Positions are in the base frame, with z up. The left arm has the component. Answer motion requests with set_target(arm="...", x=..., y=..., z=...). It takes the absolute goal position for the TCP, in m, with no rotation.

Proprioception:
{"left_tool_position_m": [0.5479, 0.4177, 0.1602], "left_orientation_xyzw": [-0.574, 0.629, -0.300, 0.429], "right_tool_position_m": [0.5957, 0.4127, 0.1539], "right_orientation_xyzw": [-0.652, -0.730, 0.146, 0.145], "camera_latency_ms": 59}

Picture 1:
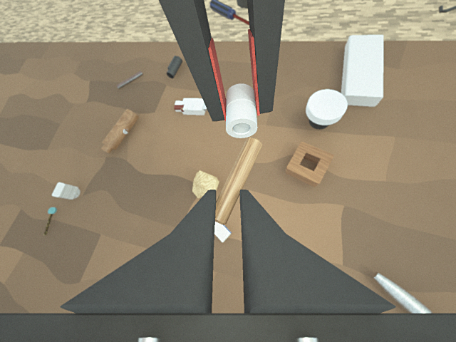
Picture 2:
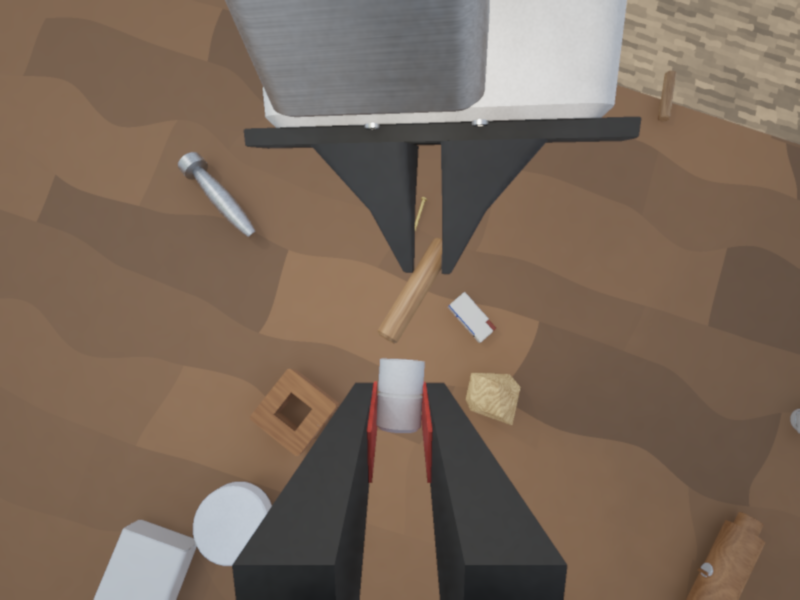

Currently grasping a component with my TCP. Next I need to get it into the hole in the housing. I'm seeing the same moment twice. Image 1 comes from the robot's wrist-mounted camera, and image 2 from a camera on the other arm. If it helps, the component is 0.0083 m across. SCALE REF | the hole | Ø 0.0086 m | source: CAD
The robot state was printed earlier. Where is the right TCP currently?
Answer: [0.5957, 0.4127, 0.1539]
